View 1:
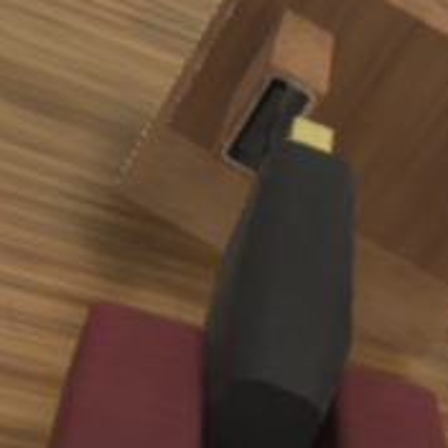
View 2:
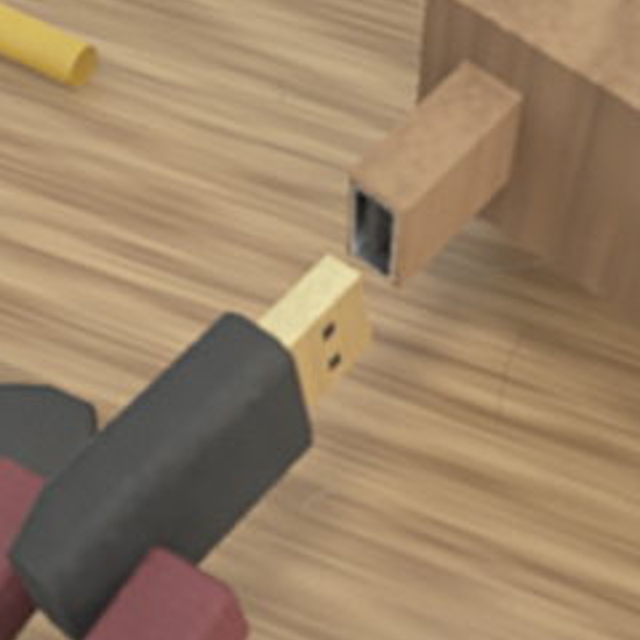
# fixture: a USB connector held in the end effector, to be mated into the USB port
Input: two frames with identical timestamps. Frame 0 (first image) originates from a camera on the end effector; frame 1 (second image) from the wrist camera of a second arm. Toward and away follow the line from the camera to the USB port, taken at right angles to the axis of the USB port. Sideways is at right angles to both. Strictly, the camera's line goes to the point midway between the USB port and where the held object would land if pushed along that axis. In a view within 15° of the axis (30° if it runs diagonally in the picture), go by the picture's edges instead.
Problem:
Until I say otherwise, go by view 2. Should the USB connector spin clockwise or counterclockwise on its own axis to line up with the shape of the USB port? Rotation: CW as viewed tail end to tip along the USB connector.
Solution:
Clockwise
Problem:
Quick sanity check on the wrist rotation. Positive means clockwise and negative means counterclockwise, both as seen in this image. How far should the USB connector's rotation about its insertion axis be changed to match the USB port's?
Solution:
9°
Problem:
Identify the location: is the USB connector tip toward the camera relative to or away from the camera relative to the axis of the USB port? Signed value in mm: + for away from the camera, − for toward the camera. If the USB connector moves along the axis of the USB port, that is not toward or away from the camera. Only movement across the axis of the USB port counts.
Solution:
-3
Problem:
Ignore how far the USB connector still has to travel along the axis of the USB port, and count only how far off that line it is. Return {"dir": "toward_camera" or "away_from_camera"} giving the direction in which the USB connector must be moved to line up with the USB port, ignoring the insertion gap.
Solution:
{"dir": "away_from_camera"}
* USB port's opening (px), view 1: (267, 126)
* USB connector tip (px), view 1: (295, 166)
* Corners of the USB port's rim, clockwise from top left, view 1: (274, 74), (312, 96), (260, 175), (224, 155)
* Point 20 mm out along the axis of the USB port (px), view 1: (246, 212)
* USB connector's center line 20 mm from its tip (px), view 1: (278, 270)
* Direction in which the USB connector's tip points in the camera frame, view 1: [0.13, -0.37, 0.92]
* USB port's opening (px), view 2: (373, 234)
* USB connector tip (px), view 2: (351, 299)
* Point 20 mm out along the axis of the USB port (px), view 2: (246, 358)
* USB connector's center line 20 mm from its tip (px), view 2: (217, 433)
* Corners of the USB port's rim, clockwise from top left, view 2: (355, 186), (394, 213), (390, 279), (353, 253)
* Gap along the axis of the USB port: 8 mm
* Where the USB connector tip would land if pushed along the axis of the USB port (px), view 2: (402, 247)
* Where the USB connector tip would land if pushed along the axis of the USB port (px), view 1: (300, 134)
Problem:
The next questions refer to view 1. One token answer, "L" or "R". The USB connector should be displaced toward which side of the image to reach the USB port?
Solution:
L
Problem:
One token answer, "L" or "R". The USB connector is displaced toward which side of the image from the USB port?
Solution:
R
